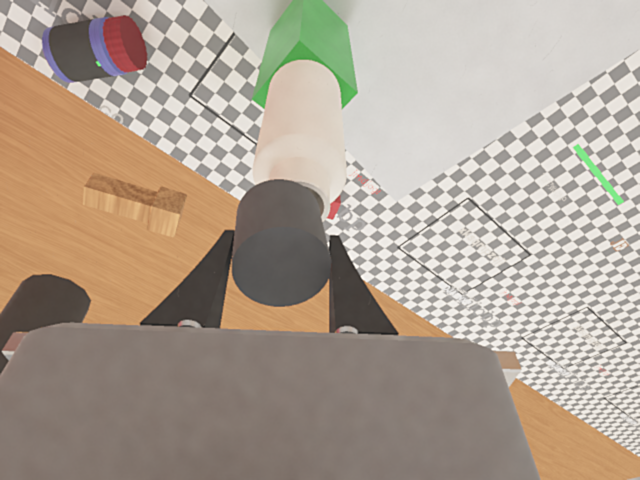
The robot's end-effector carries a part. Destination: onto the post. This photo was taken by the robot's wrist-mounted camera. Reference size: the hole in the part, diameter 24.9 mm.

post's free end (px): [297, 207]
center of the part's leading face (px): [278, 216]
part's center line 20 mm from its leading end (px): [280, 248]
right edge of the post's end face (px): [328, 209]
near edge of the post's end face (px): [300, 181]
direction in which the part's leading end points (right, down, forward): [-0.11, -0.55, 0.83]
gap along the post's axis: 3.9 mm
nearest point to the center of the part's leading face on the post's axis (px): [297, 214]
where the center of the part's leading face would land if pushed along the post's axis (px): [279, 209]

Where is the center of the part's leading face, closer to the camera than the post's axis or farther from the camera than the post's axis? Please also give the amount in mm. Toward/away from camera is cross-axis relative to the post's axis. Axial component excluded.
1.9 mm farther

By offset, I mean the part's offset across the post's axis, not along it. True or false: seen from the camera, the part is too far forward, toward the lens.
False

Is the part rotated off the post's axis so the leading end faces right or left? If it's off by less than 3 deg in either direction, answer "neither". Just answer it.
left

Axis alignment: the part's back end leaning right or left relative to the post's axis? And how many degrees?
5 deg right

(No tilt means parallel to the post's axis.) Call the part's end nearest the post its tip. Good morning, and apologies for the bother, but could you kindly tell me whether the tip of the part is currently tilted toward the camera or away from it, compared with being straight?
Away

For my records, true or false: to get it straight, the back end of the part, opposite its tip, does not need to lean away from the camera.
False
